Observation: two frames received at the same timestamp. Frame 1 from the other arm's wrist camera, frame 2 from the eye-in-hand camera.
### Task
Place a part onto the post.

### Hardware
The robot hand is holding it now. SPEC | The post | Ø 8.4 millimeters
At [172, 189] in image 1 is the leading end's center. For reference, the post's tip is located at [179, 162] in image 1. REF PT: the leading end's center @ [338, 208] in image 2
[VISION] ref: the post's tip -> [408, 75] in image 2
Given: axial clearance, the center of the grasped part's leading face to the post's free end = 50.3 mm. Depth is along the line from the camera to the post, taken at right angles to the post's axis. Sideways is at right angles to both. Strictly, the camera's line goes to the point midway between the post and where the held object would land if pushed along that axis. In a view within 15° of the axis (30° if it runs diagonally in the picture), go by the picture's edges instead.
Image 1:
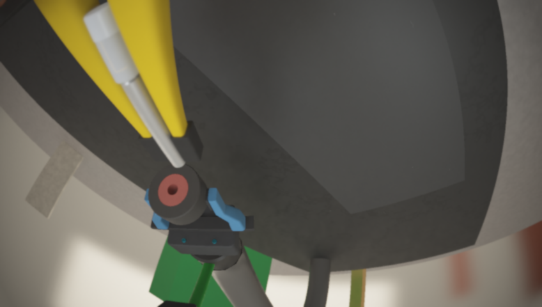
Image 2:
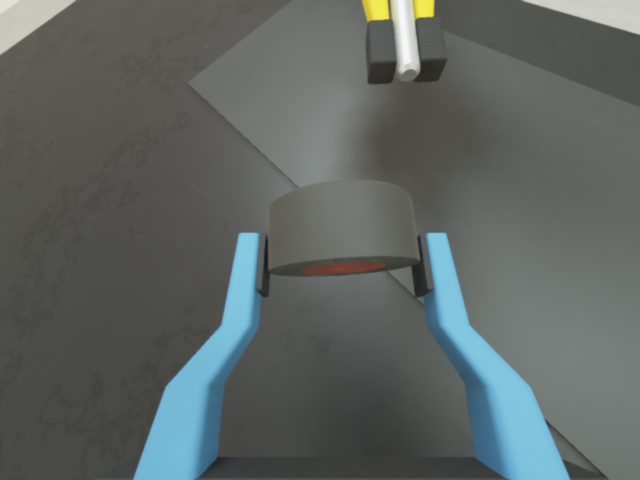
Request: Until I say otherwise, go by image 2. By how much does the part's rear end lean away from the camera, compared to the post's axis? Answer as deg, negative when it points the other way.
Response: 2.7
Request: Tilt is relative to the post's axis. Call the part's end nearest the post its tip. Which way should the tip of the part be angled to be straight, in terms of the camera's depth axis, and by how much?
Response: Away from the camera, 2.7°
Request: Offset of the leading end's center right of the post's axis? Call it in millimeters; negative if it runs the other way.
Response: -27
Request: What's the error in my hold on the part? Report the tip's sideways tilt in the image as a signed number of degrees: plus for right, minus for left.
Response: -2.6°
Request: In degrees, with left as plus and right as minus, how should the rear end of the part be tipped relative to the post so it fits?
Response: +2.6°
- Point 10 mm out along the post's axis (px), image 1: [185, 170]
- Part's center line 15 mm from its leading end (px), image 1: [180, 195]
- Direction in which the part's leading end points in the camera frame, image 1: [-0.05, -0.50, -0.86]
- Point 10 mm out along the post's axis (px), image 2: [411, 98]
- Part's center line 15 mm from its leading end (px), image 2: [341, 251]
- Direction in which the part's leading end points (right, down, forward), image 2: [-0.06, -0.97, 0.22]
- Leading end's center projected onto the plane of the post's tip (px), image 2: [335, 87]
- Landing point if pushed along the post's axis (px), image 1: [142, 155]
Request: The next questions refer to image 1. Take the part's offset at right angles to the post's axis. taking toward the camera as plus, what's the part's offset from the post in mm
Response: -23 mm
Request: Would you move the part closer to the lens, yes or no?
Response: Yes
